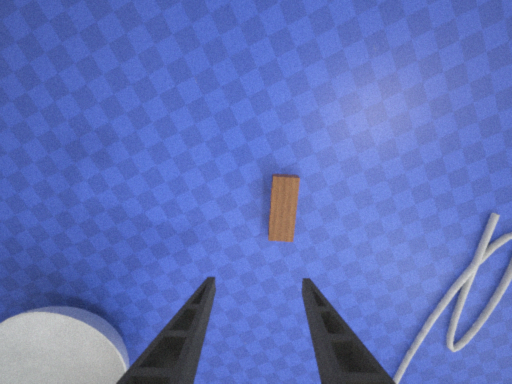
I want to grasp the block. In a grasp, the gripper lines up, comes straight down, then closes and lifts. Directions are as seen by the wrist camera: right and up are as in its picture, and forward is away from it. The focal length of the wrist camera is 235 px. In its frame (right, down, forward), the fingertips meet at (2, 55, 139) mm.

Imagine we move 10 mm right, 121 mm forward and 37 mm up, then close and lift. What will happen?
A finger hits the block on the way in.
